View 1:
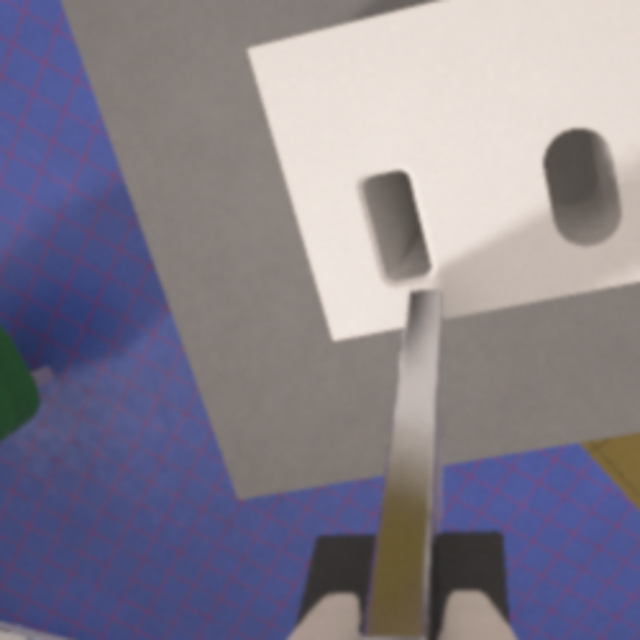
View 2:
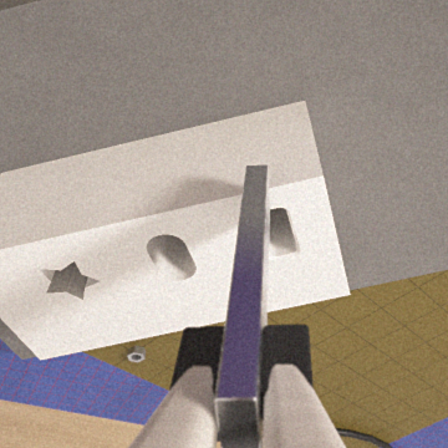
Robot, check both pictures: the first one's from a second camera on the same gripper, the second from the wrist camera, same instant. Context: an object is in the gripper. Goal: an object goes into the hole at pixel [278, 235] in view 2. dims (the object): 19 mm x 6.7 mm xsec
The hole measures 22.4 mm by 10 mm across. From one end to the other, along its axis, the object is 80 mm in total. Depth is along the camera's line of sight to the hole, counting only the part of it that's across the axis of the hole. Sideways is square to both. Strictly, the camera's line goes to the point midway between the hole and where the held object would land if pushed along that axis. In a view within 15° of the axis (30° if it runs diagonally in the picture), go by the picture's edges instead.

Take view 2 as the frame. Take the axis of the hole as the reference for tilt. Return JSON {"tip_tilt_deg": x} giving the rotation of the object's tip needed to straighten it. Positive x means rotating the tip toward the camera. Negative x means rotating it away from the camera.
{"tip_tilt_deg": 10}
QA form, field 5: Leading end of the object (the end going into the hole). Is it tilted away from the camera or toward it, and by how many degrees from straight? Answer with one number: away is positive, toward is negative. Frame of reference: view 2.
10°
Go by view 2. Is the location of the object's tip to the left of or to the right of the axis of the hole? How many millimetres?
Left, 5.2 mm
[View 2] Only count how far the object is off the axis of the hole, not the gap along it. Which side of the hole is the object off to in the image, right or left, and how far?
Left, 5.2 mm
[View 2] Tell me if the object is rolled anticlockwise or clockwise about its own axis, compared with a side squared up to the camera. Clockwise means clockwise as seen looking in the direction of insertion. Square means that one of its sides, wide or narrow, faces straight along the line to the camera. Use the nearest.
Anticlockwise
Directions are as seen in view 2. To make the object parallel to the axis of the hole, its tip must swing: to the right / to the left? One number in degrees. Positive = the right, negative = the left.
-4
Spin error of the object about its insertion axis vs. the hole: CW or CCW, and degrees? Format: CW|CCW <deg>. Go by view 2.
CW 12
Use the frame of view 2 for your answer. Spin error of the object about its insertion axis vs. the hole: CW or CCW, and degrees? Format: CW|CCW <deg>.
CW 12
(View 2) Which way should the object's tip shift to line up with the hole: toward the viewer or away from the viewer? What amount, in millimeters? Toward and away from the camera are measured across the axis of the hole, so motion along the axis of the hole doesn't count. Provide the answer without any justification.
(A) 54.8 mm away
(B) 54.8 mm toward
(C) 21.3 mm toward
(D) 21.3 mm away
D
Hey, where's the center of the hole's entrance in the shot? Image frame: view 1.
[396, 227]
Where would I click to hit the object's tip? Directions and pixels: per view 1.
[427, 330]
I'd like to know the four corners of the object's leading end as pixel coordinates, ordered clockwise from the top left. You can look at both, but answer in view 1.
[409, 289], [442, 288], [445, 368], [414, 369]
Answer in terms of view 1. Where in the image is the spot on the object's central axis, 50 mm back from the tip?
[414, 502]
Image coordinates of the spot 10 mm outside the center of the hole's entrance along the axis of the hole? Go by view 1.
[388, 239]
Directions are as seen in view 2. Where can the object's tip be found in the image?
[258, 192]
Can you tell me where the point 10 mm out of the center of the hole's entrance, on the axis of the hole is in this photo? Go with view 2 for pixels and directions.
[280, 257]
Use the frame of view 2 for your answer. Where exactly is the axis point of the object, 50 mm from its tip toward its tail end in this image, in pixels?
[249, 307]
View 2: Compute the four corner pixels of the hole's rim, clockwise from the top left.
[255, 214], [285, 208], [299, 253], [271, 259]
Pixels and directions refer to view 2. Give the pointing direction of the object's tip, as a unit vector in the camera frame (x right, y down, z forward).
[-0.01, -0.45, 0.89]
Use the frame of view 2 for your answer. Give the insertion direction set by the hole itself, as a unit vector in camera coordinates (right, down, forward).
[-0.08, -0.59, 0.80]
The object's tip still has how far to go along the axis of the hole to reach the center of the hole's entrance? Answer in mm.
1.9 mm
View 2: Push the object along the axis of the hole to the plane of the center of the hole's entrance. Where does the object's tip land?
[258, 188]
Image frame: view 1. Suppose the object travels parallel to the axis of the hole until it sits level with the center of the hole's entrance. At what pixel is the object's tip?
[429, 327]
